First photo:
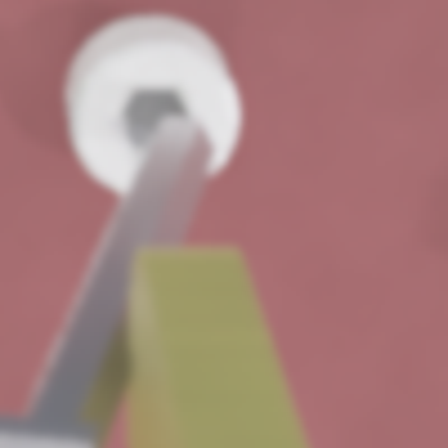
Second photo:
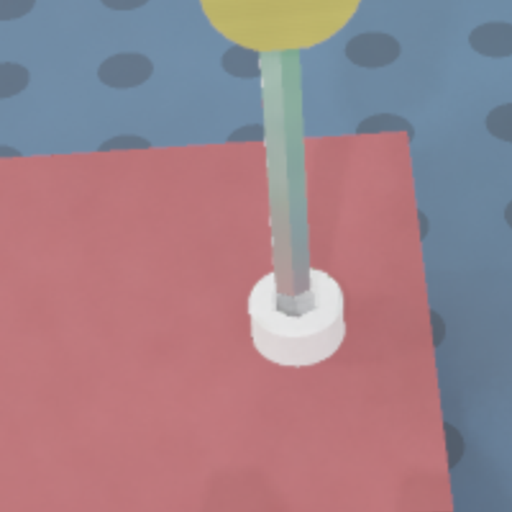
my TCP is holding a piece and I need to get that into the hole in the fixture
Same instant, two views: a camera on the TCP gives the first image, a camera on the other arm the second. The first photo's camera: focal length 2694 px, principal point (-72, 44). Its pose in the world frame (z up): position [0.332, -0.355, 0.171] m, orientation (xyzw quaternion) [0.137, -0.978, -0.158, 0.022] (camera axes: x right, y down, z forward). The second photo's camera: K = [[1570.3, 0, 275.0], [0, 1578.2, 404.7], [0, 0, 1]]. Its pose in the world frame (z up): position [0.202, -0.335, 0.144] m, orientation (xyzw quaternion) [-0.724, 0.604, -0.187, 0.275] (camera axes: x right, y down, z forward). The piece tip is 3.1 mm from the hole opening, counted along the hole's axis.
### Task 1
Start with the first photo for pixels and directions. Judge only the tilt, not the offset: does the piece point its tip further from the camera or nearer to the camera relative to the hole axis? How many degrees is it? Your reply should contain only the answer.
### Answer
5 degrees further
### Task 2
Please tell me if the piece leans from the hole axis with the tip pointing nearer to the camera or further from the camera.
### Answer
Further
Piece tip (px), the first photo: (182, 145)
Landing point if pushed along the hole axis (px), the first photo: (177, 126)
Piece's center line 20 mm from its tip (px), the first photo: (127, 277)
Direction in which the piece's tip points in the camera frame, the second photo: [0.05, 0.78, 0.62]
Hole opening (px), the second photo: (295, 298)
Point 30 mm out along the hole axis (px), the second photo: (277, 59)
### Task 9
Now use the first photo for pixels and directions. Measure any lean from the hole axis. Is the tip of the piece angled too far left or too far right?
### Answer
Too far right
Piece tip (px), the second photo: (292, 287)
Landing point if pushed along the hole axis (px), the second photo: (294, 308)
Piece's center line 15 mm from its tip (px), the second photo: (284, 151)
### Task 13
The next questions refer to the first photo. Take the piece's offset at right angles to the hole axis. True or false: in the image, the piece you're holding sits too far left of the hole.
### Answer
False
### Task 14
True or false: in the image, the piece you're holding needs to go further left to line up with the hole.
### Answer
True
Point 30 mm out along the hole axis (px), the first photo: (206, 344)
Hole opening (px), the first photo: (154, 122)
